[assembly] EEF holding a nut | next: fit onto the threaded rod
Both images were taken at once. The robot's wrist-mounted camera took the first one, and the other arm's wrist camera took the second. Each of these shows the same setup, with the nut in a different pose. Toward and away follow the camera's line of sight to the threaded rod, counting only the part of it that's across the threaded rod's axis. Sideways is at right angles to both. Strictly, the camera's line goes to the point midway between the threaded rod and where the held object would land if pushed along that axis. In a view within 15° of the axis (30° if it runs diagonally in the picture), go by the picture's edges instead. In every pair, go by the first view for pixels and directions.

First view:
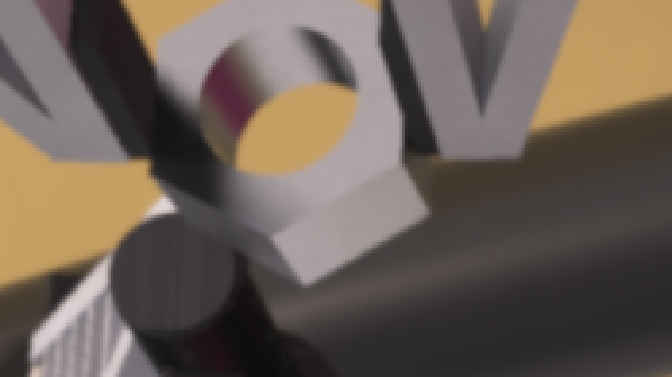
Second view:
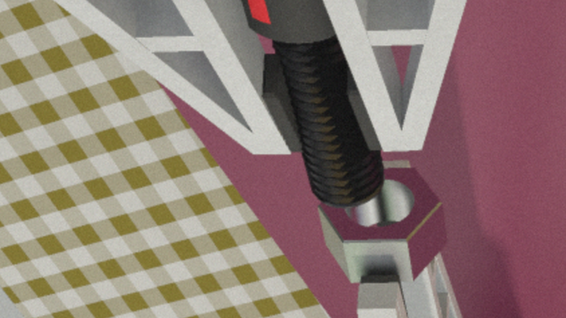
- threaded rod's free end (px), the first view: (172, 271)
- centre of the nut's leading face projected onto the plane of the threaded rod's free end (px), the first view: (357, 265)
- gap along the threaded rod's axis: 19 mm

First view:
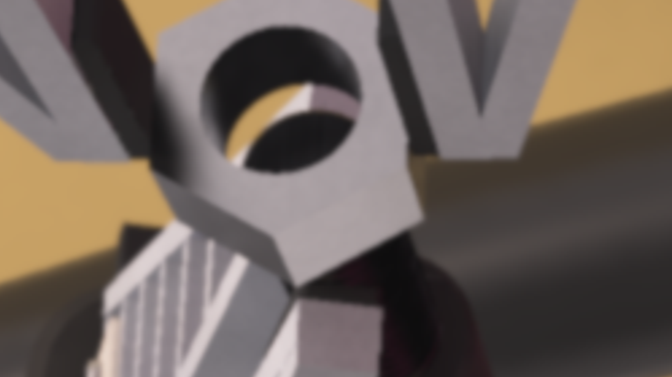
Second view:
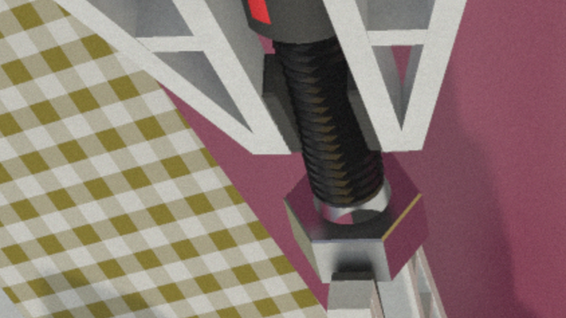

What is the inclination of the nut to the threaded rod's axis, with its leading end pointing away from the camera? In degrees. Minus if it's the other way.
0

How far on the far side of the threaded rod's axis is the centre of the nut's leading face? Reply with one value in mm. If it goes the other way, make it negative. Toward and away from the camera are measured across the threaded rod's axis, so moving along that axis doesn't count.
0
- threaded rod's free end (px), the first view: (311, 173)
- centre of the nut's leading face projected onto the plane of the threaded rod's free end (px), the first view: (310, 171)
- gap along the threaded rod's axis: 2 mm

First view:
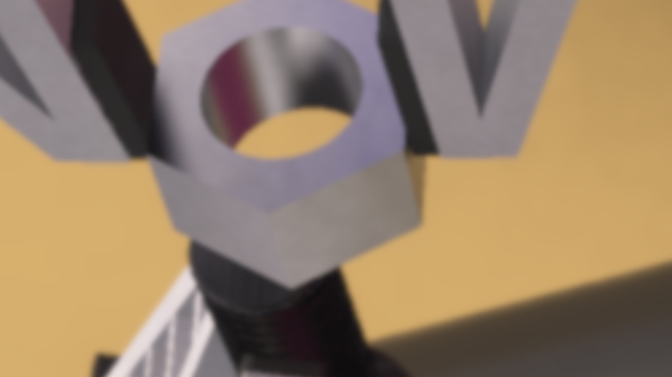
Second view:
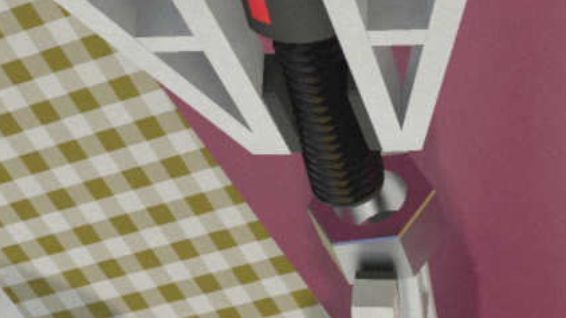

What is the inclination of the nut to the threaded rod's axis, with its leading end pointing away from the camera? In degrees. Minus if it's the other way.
-7
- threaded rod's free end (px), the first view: (257, 246)
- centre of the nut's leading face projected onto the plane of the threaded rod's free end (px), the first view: (323, 227)
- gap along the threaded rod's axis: 8 mm

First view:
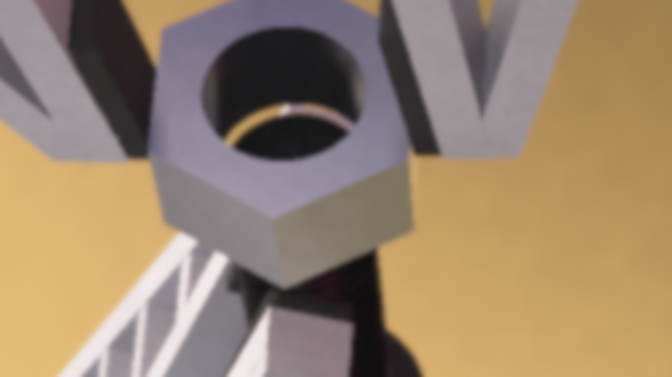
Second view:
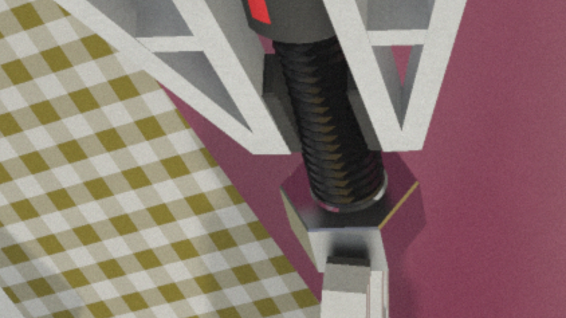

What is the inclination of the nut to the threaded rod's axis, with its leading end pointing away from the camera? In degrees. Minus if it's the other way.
0

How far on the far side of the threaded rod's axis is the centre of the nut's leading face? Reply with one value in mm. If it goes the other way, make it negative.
0
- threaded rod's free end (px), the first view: (294, 171)
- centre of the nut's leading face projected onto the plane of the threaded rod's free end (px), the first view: (294, 171)
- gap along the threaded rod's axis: 0 mm
